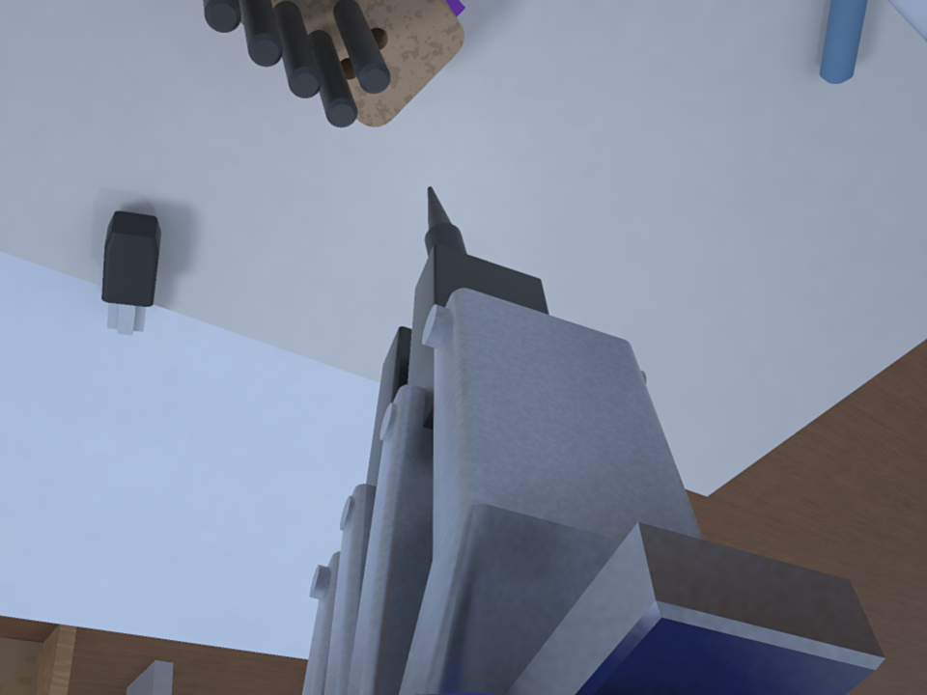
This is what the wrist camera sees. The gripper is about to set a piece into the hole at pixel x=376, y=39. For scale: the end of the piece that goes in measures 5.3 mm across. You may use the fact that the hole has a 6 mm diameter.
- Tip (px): [429, 188]
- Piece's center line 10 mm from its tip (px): [437, 215]
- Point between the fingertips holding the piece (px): [459, 325]
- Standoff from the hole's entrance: 66.7 mm
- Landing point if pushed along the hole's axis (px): [371, 53]
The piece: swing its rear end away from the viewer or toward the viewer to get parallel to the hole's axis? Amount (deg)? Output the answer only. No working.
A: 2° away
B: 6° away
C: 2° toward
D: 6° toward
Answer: A
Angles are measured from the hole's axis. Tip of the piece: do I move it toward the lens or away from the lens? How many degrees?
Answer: Toward the lens, 2°
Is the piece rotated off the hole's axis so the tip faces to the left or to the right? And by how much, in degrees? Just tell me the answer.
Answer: Right, 5°
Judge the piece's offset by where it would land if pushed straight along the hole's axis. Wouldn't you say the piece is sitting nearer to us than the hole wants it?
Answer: No
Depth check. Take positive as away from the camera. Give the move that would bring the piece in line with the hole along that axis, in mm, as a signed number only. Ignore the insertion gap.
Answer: -2.9
